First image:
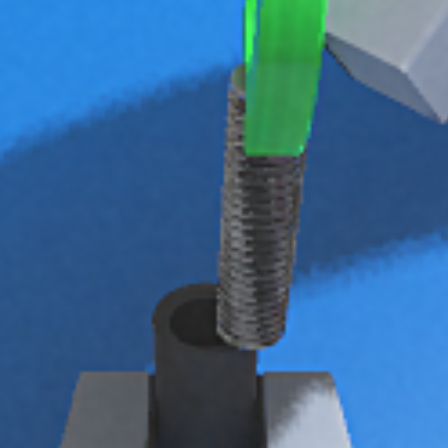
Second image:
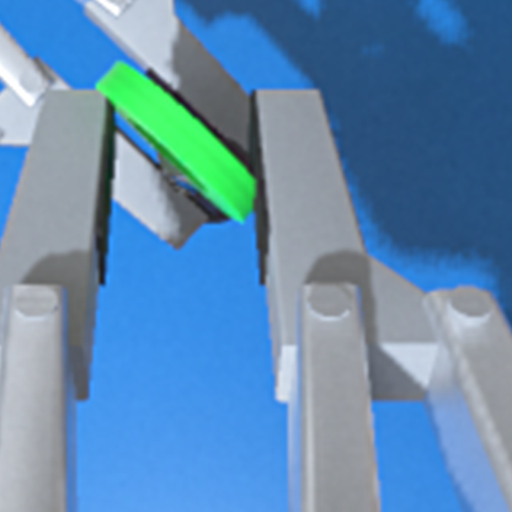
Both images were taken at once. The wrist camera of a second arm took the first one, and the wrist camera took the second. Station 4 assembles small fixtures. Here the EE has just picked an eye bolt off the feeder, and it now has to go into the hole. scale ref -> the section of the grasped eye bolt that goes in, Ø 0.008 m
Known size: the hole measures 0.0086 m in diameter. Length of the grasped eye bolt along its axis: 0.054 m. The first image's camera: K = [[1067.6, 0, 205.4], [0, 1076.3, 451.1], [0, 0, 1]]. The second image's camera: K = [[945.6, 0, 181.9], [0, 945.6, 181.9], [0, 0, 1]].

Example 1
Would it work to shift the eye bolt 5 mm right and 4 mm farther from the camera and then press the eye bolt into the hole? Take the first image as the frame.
Not yet. That move goes the wrong way. Move the eye bolt 5 mm left and 4 mm farther from the camera. Then slide it straight in.
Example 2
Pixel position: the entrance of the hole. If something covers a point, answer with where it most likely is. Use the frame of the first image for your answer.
(205, 317)
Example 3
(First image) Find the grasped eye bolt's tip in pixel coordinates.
(250, 327)
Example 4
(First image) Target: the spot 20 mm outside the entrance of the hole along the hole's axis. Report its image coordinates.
(205, 168)
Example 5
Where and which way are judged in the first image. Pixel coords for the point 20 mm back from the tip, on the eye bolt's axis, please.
(263, 175)
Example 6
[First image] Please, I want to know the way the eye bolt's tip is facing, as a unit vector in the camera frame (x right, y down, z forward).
[-0.03, 0.65, 0.76]
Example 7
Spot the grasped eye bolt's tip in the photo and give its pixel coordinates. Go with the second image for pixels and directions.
(186, 173)
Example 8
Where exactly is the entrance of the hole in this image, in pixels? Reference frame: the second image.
(219, 169)
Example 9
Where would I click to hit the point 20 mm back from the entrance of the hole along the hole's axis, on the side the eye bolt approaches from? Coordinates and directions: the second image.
(224, 154)
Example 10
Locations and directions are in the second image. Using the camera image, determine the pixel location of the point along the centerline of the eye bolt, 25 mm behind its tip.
(182, 156)
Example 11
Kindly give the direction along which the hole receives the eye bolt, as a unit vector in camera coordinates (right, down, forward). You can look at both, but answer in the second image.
[0.00, 0.12, 0.99]
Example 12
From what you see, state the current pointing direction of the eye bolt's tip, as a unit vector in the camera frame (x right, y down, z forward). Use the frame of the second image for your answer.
[0.03, 0.10, 0.99]
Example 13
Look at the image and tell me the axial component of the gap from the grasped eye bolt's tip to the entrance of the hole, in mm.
2
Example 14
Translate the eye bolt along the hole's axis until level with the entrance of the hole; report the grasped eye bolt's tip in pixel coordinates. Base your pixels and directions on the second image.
(186, 175)
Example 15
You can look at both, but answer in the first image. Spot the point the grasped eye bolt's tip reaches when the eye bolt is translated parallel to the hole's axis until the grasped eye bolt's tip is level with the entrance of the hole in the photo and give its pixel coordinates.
(250, 341)
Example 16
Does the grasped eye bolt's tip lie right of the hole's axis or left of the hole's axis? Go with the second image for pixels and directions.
Left
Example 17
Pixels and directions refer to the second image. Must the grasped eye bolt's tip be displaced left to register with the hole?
No
